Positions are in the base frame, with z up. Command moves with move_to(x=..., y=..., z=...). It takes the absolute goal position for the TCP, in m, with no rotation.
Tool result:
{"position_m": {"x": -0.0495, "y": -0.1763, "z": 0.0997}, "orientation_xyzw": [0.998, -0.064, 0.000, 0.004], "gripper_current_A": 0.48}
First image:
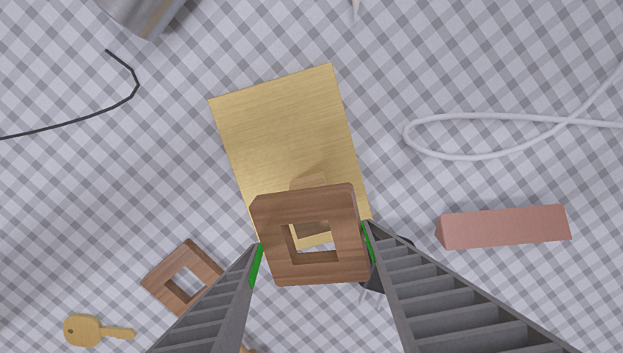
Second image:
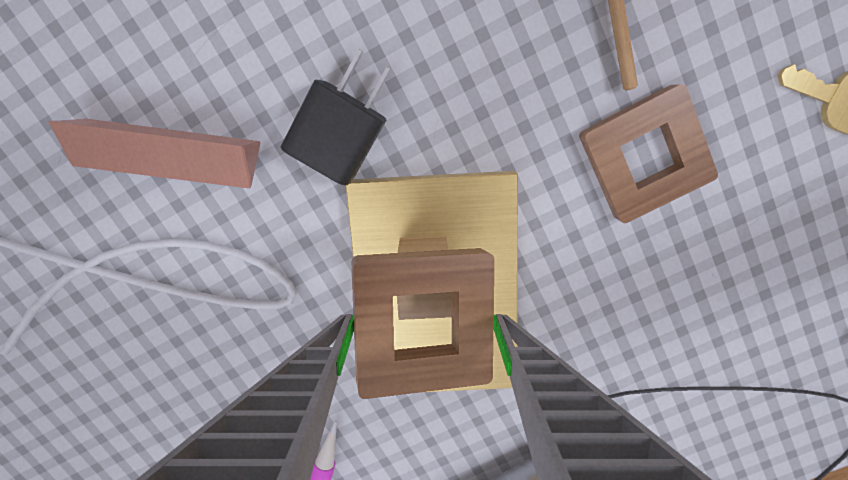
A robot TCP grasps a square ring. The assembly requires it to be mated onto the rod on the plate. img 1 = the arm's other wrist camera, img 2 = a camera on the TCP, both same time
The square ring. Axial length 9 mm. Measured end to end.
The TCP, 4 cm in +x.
move_to(x=-0.0095, y=-0.1763, z=0.0997)
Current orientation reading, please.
[0.998, -0.064, 0.000, 0.004]
